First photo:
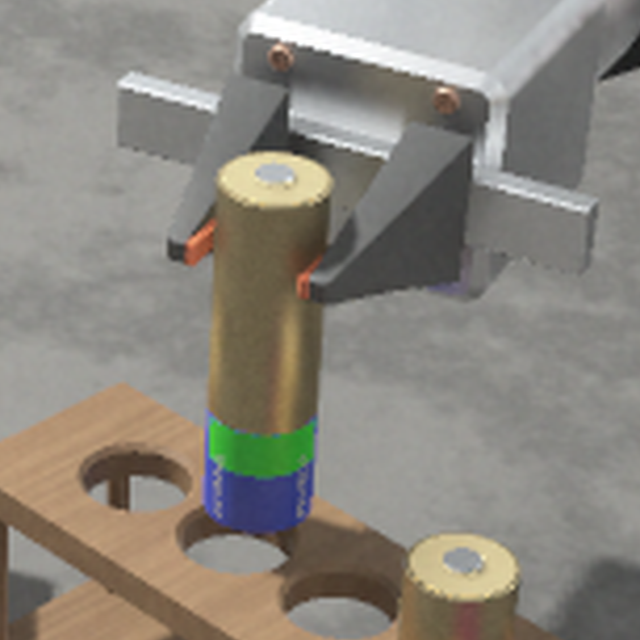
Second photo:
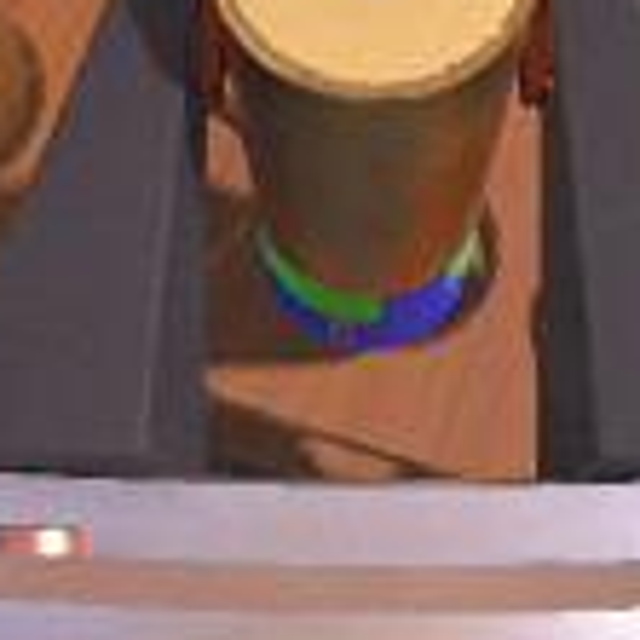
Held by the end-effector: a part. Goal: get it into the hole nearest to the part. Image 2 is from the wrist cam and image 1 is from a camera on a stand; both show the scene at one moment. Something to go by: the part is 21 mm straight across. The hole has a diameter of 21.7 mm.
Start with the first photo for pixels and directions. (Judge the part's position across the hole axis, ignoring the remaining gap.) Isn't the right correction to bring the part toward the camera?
Yes
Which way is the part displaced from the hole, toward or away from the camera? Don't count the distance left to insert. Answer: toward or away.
away
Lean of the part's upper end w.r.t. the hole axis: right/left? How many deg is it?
0°
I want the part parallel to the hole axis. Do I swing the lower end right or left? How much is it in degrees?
0°
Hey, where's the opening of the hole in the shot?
(237, 536)
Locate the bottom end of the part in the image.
(257, 503)
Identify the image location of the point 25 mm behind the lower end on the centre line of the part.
(263, 392)
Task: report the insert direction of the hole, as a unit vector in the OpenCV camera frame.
[-0.04, 0.82, 0.57]
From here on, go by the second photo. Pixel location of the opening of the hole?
(389, 247)
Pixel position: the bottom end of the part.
(366, 253)
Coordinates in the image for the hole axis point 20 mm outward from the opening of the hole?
(392, 190)
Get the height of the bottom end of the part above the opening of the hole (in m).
0.0072 m
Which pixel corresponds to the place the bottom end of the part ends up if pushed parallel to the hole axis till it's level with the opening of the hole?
(366, 271)
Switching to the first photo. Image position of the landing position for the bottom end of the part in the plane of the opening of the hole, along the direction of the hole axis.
(255, 533)
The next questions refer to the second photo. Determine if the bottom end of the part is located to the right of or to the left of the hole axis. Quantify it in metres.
left, 0.0025 m
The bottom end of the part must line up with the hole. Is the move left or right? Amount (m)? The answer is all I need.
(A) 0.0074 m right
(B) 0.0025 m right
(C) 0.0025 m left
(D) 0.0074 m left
B
